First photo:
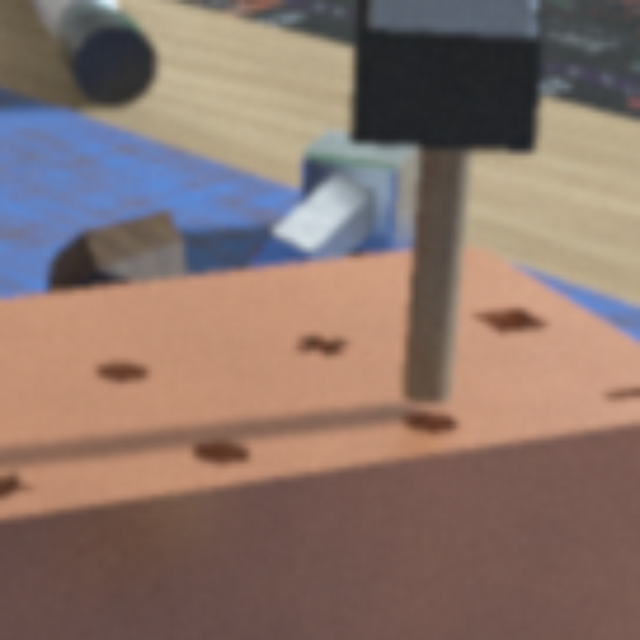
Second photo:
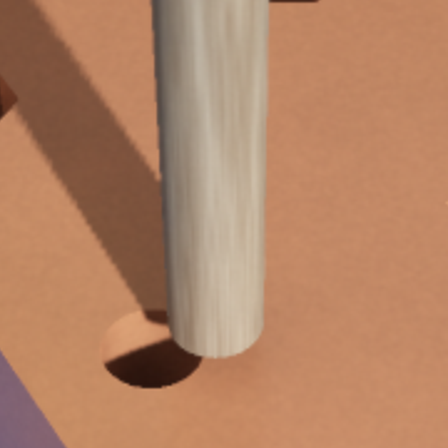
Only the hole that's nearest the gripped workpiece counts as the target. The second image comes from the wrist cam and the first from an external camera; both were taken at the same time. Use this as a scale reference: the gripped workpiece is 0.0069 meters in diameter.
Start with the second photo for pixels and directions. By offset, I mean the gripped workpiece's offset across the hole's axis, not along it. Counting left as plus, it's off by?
-4.6 mm

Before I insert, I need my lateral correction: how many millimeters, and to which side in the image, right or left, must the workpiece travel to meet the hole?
4.6 mm, left

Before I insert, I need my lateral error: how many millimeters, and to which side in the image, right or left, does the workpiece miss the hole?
4.6 mm, right
